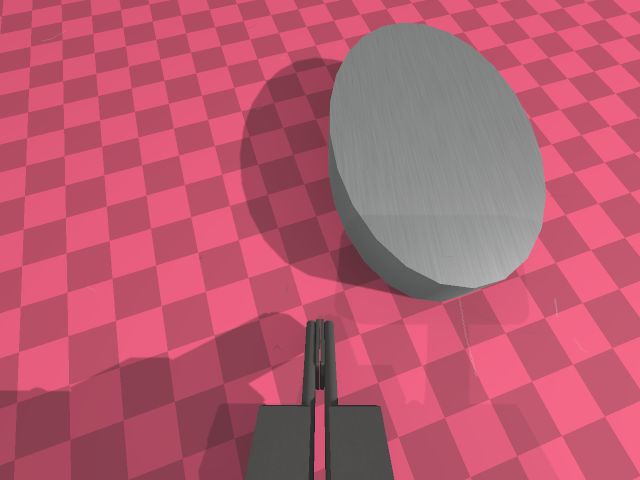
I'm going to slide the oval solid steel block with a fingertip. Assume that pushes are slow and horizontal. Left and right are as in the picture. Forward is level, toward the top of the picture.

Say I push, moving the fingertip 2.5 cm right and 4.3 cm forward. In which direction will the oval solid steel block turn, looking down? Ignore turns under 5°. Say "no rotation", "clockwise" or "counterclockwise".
no rotation
